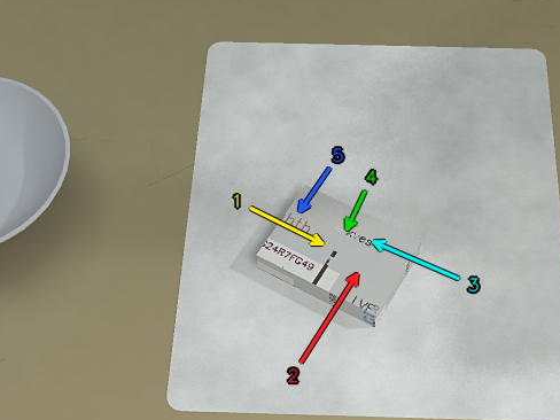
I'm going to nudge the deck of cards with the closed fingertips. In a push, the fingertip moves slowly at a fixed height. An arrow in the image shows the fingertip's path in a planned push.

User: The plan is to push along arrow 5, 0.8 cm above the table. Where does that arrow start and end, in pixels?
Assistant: From [329, 168] to [300, 210]

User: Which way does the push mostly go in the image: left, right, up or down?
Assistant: down

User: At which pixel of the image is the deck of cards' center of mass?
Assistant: [339, 254]

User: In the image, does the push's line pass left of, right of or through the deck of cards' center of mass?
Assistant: Left of it

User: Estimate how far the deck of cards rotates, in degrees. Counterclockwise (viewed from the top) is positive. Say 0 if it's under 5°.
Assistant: 19
